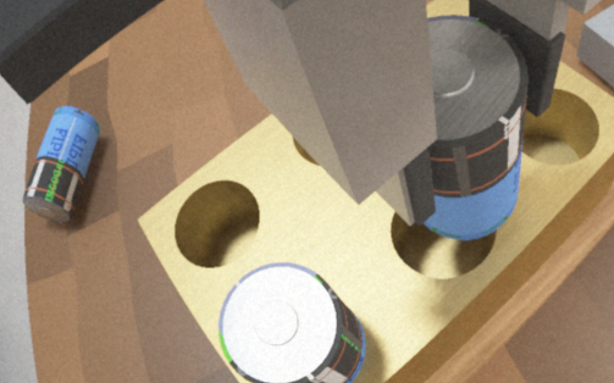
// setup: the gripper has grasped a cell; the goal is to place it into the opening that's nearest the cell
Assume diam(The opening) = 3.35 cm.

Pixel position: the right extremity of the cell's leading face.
(517, 184)
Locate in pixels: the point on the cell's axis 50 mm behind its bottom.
(450, 103)
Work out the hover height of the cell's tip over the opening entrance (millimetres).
9.1 mm
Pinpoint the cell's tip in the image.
(464, 188)
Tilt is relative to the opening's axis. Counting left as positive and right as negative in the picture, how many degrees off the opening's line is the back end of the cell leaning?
3.5°
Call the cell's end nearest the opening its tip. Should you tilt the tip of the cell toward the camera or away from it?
toward
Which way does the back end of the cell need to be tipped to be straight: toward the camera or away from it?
The back end needs to be tipped away from the camera.
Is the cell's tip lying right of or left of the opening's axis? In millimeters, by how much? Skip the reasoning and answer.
right, 7.2 mm
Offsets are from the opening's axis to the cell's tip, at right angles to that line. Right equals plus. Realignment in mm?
-7.2 mm
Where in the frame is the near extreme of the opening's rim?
(445, 278)
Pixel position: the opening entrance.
(443, 227)
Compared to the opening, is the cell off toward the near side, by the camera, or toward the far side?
Toward the far side, 8.7 mm.
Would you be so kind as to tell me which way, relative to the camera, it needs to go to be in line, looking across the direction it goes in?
Toward the camera
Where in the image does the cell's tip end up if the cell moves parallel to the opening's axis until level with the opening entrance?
(464, 201)
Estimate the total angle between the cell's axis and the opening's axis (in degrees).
6.4°
